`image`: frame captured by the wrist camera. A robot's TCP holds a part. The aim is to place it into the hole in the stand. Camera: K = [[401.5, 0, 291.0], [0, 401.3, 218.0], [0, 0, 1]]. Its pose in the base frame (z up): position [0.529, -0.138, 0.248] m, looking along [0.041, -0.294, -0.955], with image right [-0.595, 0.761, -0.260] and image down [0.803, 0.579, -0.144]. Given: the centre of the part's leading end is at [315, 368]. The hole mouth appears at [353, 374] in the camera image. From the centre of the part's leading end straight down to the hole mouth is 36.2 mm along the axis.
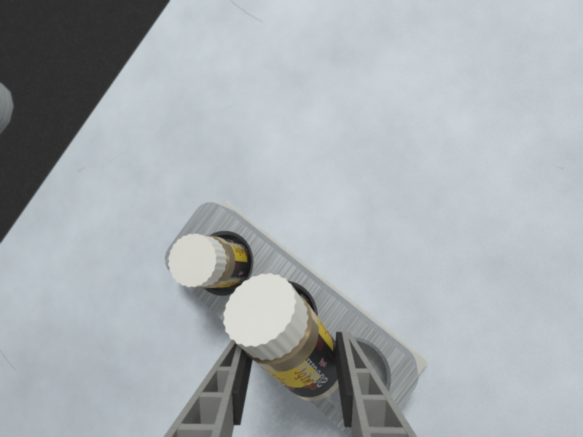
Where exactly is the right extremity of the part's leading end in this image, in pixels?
[342, 368]
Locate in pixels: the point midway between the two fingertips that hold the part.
[293, 345]
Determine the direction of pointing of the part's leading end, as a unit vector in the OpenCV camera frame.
[0.36, 0.60, 0.71]
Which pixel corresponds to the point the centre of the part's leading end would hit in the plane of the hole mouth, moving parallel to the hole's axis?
[329, 353]
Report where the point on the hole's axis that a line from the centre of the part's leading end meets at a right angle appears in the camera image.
[343, 394]
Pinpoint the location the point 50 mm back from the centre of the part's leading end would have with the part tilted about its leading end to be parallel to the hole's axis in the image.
[283, 402]
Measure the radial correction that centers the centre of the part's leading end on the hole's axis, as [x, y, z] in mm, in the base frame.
[0.5, 15.4, 0.0]
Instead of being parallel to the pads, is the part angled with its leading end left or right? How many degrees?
Right, 21°
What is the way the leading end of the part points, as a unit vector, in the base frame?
[0.30, 0.42, -0.86]
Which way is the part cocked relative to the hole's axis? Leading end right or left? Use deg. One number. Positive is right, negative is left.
8
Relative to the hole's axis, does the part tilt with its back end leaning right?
No
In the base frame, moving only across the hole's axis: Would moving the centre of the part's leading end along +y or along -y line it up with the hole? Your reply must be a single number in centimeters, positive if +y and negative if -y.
1.54
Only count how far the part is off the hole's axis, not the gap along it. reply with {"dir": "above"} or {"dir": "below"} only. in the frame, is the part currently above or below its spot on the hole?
{"dir": "above"}
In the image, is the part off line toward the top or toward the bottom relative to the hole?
Toward the top
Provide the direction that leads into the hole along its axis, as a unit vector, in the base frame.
[0.00, 0.00, -1.00]
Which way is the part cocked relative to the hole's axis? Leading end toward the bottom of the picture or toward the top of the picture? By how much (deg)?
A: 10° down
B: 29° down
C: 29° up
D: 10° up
B
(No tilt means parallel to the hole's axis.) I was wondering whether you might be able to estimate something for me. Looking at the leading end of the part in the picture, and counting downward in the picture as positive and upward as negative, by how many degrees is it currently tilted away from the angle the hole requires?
+29°
